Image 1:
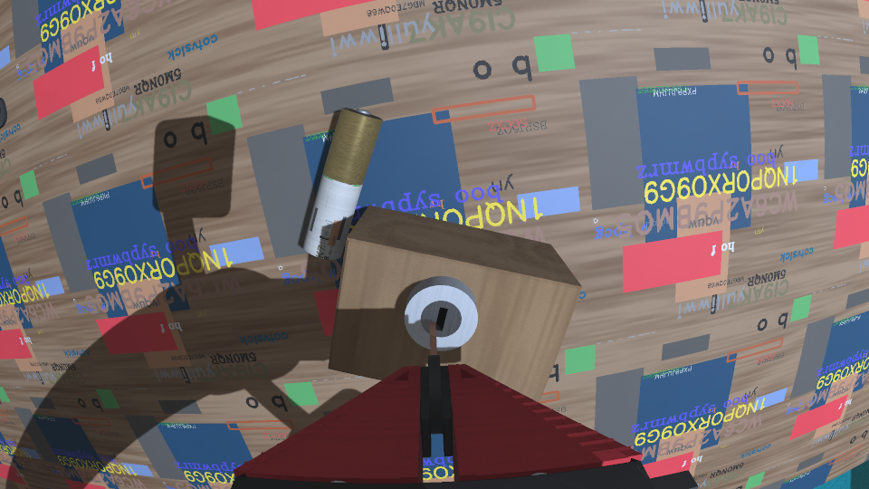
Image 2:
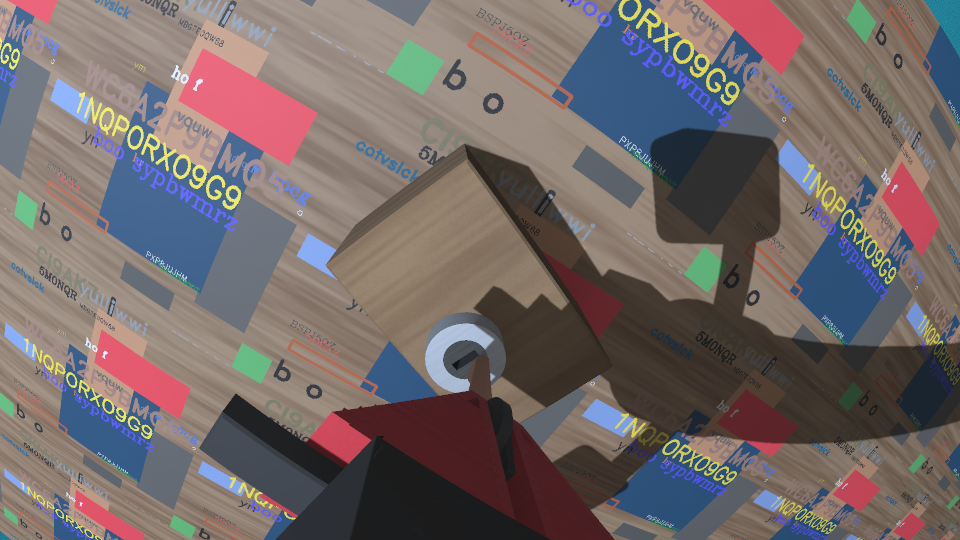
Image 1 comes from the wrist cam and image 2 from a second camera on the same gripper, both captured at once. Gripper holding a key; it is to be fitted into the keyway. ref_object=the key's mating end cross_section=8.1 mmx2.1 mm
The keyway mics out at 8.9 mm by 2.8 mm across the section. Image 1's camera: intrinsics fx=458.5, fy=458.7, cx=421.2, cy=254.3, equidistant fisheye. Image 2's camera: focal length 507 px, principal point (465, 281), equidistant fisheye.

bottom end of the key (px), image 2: (477, 360)

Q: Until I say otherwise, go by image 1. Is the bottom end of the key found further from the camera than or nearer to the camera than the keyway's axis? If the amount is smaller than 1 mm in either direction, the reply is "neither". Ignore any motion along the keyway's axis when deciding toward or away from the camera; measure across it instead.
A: further

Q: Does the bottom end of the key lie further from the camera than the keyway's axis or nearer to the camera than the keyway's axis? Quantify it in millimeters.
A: 2.4 mm further

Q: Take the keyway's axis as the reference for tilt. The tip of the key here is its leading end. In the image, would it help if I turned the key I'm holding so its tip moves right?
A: Yes

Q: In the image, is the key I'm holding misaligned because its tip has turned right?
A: No
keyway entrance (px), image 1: (441, 319)
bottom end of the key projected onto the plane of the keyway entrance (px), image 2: (477, 360)
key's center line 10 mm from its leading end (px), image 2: (478, 376)
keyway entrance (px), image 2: (465, 360)
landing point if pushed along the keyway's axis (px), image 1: (432, 325)
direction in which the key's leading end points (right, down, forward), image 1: [0.00, -0.32, 0.95]
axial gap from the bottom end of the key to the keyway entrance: 0.2 mm
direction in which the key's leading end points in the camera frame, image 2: [0.00, -0.32, 0.95]

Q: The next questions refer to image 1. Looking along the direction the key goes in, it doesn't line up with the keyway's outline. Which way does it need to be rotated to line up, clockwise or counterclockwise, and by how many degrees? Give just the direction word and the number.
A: clockwise 14

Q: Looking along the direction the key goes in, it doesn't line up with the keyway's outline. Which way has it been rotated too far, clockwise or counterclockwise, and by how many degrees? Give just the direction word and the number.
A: counterclockwise 14
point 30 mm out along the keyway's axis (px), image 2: (468, 415)
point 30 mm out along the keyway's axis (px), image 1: (440, 366)
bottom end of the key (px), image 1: (432, 325)
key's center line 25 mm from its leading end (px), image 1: (434, 364)

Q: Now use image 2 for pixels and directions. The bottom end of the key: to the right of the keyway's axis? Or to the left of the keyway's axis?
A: right

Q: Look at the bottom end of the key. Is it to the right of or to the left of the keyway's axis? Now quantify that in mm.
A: 3.7 mm right
